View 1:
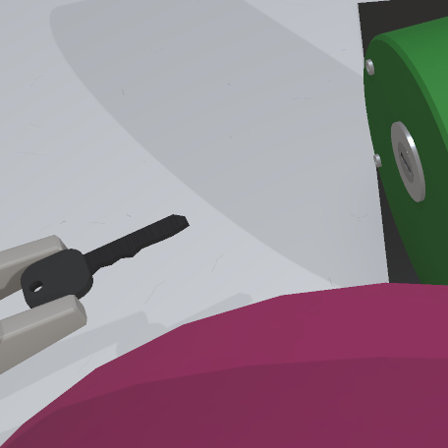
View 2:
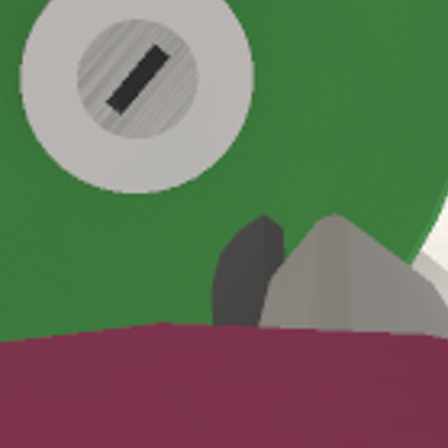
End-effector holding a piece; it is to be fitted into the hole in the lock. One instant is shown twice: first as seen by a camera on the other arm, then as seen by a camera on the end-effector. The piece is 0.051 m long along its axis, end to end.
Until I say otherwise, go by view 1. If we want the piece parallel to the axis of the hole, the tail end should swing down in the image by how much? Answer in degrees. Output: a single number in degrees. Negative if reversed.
-8
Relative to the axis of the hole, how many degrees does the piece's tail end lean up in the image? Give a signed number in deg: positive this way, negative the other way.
-8
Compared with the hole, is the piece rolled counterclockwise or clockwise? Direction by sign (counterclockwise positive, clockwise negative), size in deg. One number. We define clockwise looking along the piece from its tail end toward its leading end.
3
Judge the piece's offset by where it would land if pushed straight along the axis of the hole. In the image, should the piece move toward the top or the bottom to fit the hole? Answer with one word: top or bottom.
bottom
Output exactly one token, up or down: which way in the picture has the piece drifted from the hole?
up
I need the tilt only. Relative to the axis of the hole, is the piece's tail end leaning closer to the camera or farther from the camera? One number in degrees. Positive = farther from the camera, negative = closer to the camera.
-5
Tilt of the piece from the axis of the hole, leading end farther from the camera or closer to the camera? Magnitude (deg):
farther, 5°
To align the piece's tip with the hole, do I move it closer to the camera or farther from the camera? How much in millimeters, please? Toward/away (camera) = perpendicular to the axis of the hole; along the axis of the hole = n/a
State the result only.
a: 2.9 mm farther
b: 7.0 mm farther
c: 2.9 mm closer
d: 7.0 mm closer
a
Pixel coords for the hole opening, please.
(405,162)
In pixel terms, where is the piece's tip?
(187,220)
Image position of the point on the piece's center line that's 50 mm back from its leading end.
(28,293)
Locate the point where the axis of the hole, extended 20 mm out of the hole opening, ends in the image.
(350,179)
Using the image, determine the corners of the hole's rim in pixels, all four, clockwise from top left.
(400,150), (410,169), (410,174), (400,155)
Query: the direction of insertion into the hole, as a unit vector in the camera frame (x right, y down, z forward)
[0.93, -0.30, 0.22]
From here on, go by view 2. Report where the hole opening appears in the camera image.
(137,79)
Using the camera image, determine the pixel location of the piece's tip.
(239,248)
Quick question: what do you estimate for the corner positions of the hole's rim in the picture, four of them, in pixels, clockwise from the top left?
(154,43), (170,56), (121,115), (105,102)
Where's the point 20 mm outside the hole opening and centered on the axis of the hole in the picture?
(150,107)
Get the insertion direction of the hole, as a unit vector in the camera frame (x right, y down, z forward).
[-0.12, -0.18, 0.98]
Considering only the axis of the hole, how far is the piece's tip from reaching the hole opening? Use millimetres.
74.3 mm
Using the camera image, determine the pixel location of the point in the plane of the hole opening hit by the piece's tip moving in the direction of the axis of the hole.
(162,99)
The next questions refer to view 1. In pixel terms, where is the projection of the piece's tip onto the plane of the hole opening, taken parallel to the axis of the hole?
(405,154)
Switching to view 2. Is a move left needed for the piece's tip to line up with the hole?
yes
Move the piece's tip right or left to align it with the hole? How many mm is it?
left, 3.1 mm
